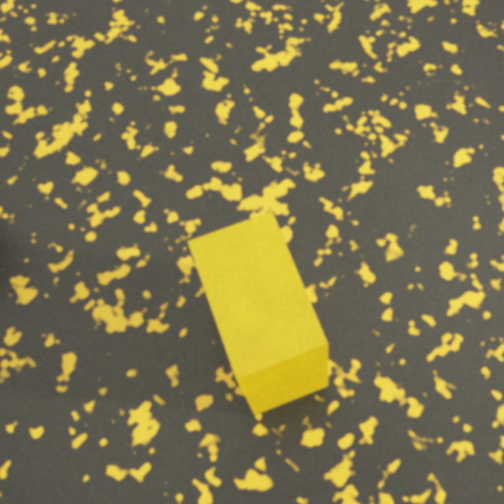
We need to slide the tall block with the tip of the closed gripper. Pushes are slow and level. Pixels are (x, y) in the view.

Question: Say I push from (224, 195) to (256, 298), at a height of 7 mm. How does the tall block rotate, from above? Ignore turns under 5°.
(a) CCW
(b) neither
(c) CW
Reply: b
